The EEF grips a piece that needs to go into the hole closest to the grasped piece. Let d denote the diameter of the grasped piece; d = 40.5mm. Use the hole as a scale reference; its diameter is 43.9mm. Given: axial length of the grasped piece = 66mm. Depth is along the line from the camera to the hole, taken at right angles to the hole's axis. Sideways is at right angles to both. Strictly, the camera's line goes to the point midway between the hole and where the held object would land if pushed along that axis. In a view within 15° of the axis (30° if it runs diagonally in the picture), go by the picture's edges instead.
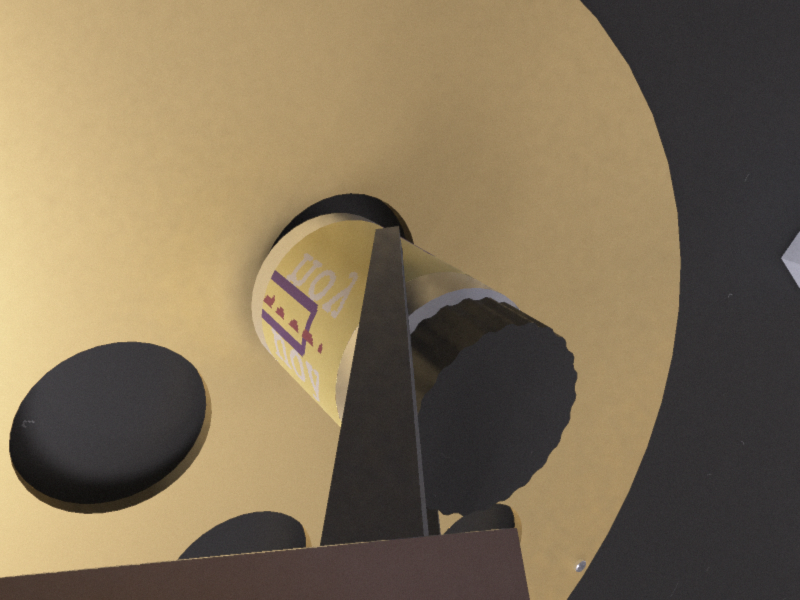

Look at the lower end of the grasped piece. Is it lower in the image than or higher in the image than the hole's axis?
lower
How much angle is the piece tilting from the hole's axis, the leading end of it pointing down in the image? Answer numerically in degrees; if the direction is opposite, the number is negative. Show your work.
Leading end at (326, 290)
50 mm back along its center line: (444, 382)
If it were straight, that would be at (444, 382)
The difference has a component of 0.0 px up in the image
At about 5.18 px/mm, that's 0.0 / 5.18 = 0.0 mm
Its tail end leans asin(0.0 / 50) = 0° that way
Final answer: 0
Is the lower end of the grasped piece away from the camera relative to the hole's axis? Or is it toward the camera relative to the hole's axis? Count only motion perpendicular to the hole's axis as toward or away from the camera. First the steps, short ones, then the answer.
Leading end at (326, 290), hole at (342, 279)
Gap along the axis ≈ 2.4 mm
Pushed straight in, it lands at (322, 287)
Its miss has a component of 11.3 px toward the camera
Scale that way ≈ 3.3 px/mm
Offset = 11.3 / 3.3 = 3.4 mm
Final answer: toward
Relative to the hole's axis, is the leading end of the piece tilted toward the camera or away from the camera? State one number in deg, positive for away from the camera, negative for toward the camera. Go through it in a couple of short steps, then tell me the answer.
Leading end at (326, 290)
50 mm back along its center line: (444, 382)
If it were straight, that would be at (444, 382)
The difference has a component of 0.0 px away from the camera
At about 3.58 px/mm, that's 0.0 / 3.58 = 0.0 mm
Its tail end leans asin(0.0 / 50) = 0° that way
Final answer: 0
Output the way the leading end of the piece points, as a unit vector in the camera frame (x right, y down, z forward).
[-0.53, -0.36, 0.77]
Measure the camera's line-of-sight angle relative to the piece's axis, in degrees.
35 degrees
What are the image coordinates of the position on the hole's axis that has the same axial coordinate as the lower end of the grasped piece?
(347, 282)
